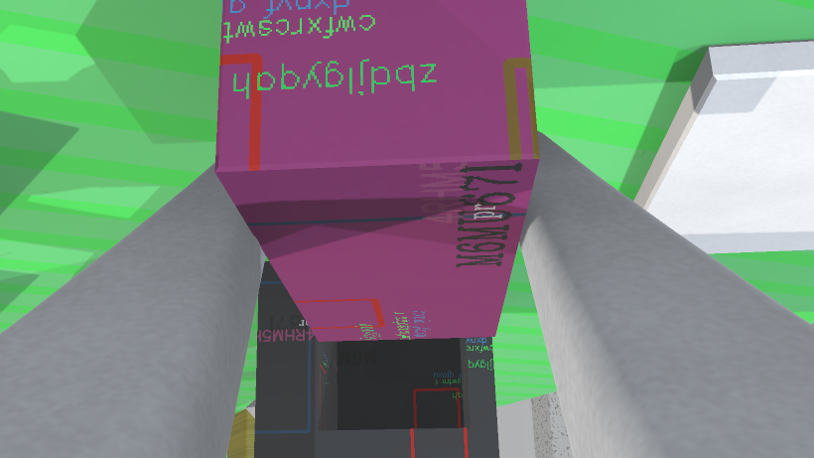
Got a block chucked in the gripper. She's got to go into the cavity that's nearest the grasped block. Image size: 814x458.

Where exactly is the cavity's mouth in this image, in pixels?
(391, 352)
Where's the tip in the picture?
(403, 254)
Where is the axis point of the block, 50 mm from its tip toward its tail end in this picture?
(384, 113)
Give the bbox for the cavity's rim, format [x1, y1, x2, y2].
[317, 278, 470, 430]
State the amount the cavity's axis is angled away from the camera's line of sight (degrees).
11 degrees
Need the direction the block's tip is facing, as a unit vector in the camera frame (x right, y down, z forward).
[0.09, 0.36, 0.93]
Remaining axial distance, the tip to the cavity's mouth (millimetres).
Hard to tell from nearly end-on: roughly 45 to 66 mm. A look from the side would help.
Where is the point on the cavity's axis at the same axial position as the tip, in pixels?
(374, 276)
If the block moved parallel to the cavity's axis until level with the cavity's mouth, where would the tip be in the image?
(413, 337)
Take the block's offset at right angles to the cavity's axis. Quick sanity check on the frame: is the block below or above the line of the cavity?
Above
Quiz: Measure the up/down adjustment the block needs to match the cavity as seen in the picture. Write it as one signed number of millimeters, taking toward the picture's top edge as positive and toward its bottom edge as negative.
-3.2 mm
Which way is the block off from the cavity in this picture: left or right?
right
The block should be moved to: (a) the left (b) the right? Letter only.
a
